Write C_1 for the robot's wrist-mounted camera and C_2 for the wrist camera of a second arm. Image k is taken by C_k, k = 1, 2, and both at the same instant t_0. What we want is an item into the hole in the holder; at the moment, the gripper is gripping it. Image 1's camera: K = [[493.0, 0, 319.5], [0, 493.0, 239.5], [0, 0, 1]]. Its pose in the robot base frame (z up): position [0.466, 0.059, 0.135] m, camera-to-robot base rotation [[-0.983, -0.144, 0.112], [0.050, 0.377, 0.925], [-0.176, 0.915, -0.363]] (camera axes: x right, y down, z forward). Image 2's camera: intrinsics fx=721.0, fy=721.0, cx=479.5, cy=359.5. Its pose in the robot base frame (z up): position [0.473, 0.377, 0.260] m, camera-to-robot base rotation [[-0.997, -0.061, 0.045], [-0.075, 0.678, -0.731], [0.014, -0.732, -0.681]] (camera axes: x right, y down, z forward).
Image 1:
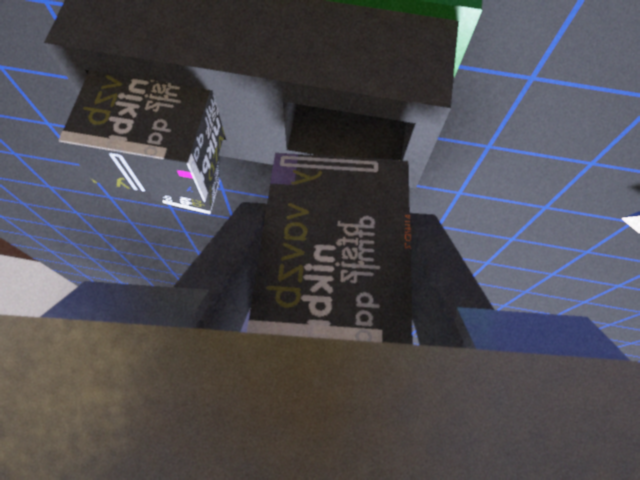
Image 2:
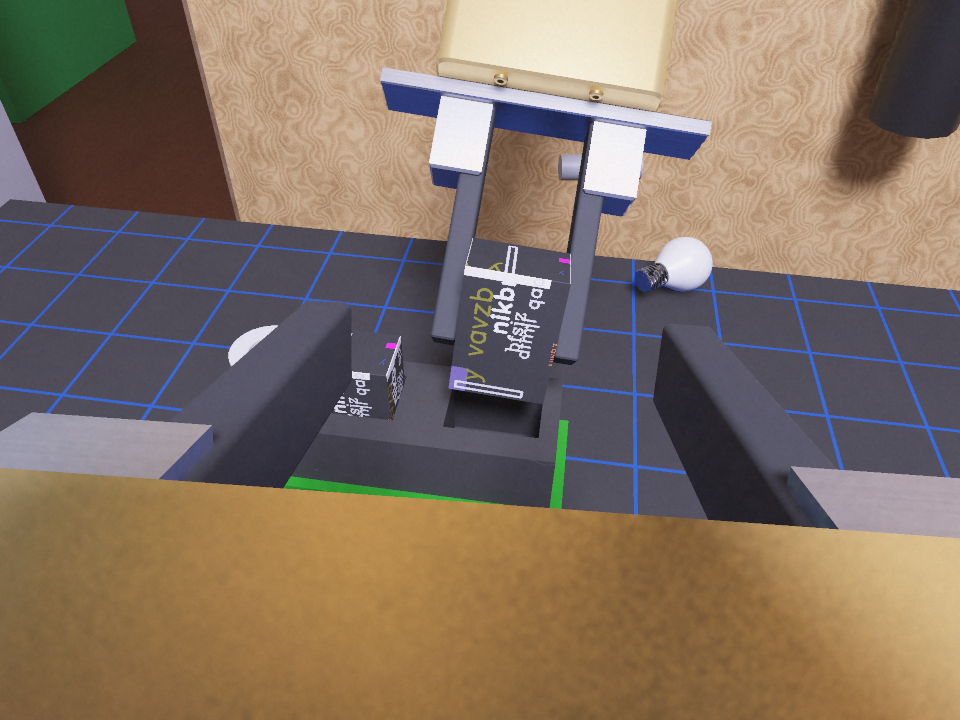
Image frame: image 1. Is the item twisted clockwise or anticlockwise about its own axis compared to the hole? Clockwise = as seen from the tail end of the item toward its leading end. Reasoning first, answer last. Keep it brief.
Across its leading end, its midline runs from (278, 179) to (401, 187)
Matched to the hole, that would run from (277, 177) to (401, 188)
So it's rolled about 2° anticlockwise
Answer: Anticlockwise
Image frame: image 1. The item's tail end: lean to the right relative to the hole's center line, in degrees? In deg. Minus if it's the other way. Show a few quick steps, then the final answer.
Leading end at (339, 183)
30 mm back along its center line: (333, 278)
If it were straight, that would be at (321, 284)
The difference has a component of 10.7 px to the right
At about 3.92 px/mm, that's 10.7 / 3.92 = 2.7 mm
Its tail end leans asin(2.7 / 30) = 5° that way, so its leading end points to the left
Answer: 5
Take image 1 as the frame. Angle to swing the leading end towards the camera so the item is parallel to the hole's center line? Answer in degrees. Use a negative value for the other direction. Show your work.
If it were straight, the item would be seen about 62° from end-on
It's seen about 52° from end-on
Its tail end leans 62 - 52 = 10° nearer to the camera, so its leading end points further from the camera
Answer: 10
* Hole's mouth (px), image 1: (345, 137)
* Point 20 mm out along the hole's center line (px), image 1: (334, 197)
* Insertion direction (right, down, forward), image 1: [0.18, -0.92, 0.36]
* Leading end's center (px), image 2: (498, 378)
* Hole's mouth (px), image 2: (494, 408)
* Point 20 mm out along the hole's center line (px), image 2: (496, 372)
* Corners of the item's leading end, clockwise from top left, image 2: (456, 354), (544, 369), (542, 404), (448, 388)
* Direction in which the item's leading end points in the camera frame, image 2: [-0.13, 0.82, 0.56]
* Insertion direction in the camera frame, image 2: [-0.01, 0.73, 0.68]
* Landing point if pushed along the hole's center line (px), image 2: (496, 407)
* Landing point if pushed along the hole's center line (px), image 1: (348, 136)
